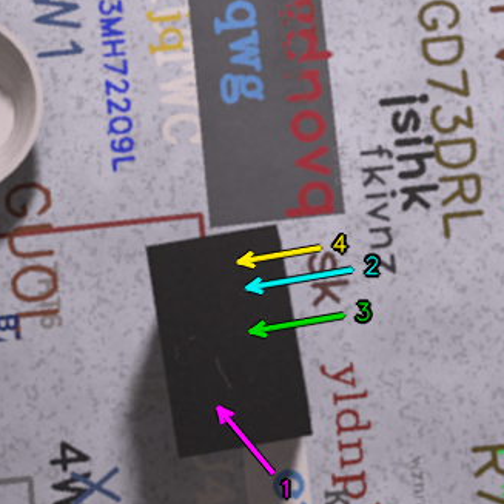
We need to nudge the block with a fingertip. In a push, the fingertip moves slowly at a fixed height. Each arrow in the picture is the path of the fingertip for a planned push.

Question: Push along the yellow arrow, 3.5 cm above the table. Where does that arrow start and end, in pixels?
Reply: From (319, 248) to (239, 261)

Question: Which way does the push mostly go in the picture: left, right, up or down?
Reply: left

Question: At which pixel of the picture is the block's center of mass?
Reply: (236, 335)

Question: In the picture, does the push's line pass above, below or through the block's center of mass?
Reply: Above it

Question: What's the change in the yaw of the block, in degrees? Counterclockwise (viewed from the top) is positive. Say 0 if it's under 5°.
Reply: 20
